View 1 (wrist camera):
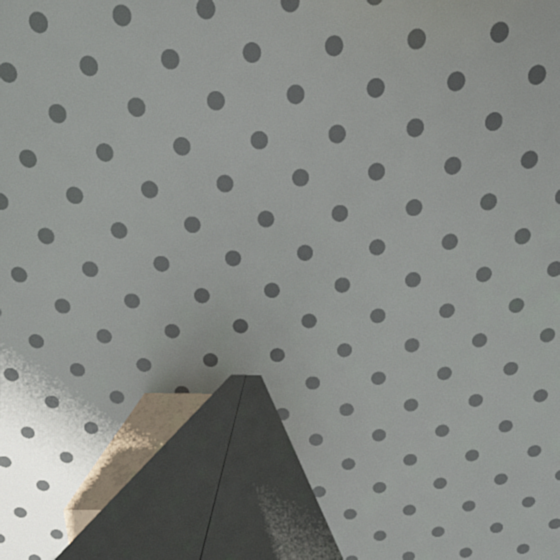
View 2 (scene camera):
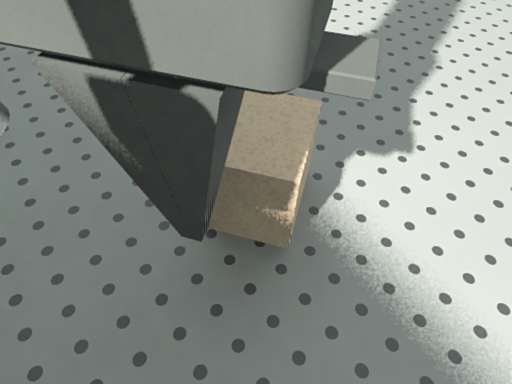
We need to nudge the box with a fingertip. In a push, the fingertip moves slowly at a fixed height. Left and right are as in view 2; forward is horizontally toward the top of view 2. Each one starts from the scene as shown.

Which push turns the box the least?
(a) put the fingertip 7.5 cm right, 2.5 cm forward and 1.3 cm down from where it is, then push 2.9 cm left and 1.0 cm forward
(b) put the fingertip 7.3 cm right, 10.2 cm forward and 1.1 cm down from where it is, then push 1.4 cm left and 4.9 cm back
(a)

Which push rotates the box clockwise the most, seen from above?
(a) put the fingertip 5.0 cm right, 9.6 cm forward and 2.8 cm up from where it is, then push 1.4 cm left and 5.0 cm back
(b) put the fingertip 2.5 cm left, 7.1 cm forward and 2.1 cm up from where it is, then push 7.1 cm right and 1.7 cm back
(b)

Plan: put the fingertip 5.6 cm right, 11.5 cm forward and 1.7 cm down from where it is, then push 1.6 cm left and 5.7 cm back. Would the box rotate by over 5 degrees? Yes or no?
No

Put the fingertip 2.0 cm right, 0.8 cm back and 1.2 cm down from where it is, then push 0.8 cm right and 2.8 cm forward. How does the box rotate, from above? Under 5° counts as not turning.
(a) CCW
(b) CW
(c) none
c

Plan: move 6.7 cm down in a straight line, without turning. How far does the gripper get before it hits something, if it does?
About 2.1 cm

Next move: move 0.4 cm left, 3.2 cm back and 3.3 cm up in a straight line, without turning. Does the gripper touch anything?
No.

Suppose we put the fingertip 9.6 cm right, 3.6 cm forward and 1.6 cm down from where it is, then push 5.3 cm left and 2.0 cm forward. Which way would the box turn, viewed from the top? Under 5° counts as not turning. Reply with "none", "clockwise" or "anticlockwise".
anticlockwise

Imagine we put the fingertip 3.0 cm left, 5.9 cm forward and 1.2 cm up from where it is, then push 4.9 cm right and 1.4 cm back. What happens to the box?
It slides along with almost no turn.

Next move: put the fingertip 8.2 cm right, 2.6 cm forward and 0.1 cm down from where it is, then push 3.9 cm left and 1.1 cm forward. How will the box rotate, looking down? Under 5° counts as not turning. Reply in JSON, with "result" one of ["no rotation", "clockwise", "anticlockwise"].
{"result": "no rotation"}

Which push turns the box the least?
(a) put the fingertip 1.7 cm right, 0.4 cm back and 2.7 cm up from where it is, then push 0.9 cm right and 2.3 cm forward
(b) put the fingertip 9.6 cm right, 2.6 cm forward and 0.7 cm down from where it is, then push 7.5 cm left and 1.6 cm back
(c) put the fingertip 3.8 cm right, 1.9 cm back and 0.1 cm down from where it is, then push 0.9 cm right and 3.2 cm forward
(a)
